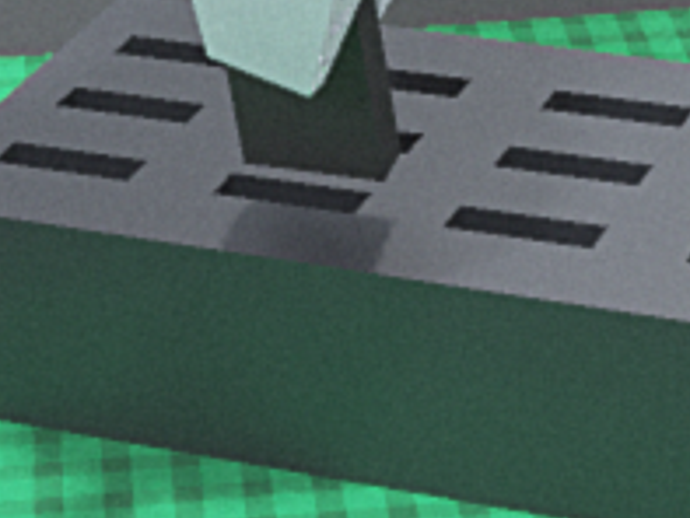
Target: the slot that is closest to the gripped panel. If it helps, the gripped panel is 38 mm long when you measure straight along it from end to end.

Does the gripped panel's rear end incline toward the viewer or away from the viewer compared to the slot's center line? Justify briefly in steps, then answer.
If it were straight, the gripped panel would be seen about 65° from end-on
It's seen about 52° from end-on
Its rear end leans 65 - 52 = 13° toward the viewer, so its tip points away from the viewer
Answer: Toward
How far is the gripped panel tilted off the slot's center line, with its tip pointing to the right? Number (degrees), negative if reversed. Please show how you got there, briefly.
Tip at [322, 158]
10 mm back along its center line: [312, 101]
If it were straight, that would be at [319, 93]
The difference has a component of 7.7 px to the left
At about 7.26 px/mm, that's 7.7 / 7.26 = 1.1 mm
Its rear end leans asin(1.1 / 10) = 6° that way, so its tip points to the right
Answer: 6
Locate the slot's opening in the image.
[291, 193]
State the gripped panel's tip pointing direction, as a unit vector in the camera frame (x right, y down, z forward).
[0.15, 0.85, 0.51]
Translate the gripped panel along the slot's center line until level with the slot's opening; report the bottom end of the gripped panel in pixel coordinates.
[324, 195]
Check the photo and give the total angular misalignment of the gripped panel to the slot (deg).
14 degrees
